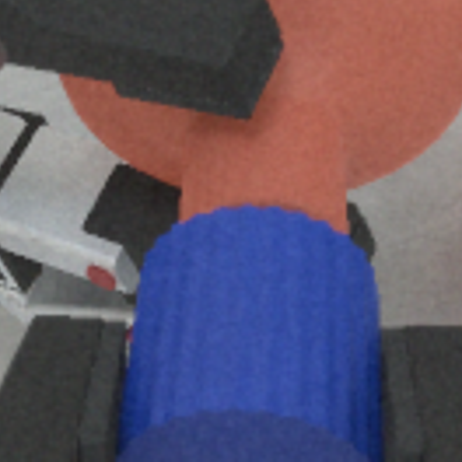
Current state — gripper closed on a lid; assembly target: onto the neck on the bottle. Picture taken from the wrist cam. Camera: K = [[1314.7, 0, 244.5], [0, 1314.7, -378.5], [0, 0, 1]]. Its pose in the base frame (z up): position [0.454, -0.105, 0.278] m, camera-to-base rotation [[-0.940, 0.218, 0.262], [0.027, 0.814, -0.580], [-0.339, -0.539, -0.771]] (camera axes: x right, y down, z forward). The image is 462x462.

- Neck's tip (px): (262, 255)
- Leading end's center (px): (259, 287)
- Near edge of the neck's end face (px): (263, 198)
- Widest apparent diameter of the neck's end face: 172 px
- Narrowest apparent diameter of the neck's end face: 109 px
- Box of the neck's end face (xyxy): [177, 198, 348, 307]
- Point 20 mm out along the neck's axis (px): (260, 445)
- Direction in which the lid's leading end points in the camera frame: [0.06, -0.46, 0.89]
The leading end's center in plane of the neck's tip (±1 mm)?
No
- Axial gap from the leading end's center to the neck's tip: 11 mm
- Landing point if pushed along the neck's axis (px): (260, 191)
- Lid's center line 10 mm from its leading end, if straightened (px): (257, 389)
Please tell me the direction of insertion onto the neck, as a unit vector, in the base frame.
[0.10, -0.90, -0.42]
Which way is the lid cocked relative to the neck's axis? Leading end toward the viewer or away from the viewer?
Away
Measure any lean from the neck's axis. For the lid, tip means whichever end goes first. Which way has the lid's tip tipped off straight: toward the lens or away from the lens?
Away from the lens, by 2°.
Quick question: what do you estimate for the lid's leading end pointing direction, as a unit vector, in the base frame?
[0.08, -0.88, -0.46]
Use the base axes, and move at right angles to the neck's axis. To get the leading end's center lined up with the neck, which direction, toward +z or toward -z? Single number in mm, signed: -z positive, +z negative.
9
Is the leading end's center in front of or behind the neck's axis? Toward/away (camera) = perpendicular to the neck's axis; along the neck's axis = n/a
In front
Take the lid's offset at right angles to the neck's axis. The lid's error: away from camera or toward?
Toward the camera.
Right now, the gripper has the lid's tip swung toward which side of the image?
Right
